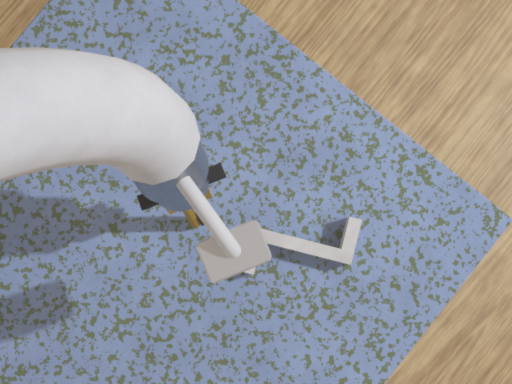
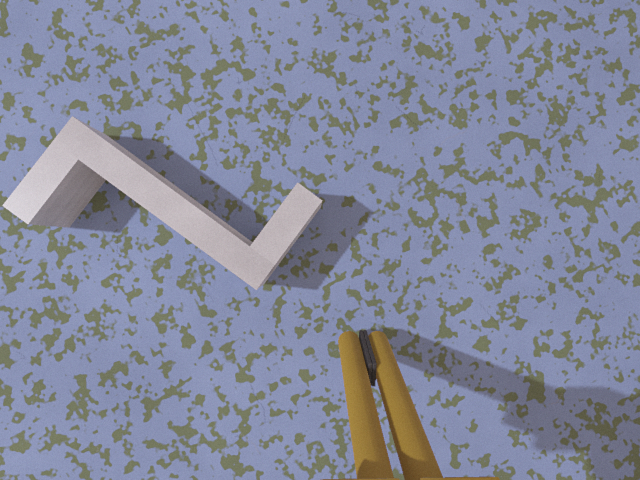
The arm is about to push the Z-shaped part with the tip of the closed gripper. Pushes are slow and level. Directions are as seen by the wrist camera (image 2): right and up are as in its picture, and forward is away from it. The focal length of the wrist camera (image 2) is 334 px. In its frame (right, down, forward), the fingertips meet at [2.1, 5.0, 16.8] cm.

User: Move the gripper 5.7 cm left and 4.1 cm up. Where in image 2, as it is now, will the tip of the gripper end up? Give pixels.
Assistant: [249, 258]

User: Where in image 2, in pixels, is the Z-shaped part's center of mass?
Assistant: [175, 206]

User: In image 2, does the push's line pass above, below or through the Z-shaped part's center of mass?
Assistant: Through it

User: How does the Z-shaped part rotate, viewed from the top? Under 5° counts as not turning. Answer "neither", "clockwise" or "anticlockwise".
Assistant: neither
